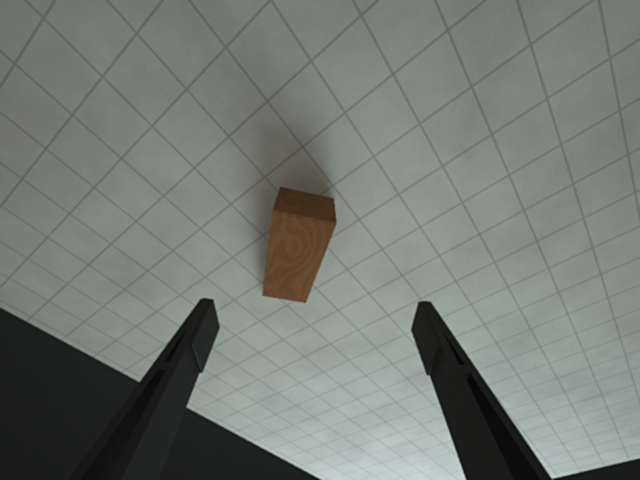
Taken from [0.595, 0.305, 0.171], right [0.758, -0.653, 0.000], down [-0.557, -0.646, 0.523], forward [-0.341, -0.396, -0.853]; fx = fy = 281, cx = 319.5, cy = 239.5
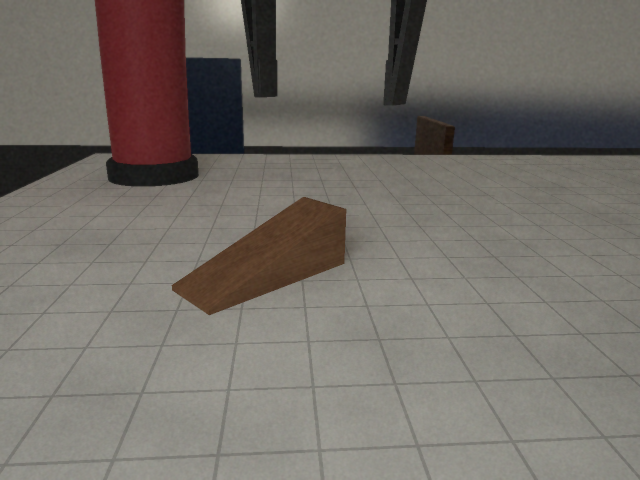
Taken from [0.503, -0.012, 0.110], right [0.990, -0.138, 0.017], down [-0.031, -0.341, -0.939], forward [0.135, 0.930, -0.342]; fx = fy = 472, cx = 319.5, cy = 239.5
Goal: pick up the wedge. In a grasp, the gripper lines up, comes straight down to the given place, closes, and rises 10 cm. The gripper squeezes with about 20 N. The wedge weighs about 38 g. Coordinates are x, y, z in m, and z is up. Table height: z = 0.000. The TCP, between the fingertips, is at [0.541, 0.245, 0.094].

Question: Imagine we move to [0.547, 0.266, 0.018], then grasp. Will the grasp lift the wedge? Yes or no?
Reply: No

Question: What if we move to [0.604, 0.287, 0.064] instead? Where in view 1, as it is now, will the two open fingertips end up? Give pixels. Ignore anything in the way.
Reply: [262, 91] and [485, 96]

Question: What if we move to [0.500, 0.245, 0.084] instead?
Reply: [167, 339] and [331, 341]
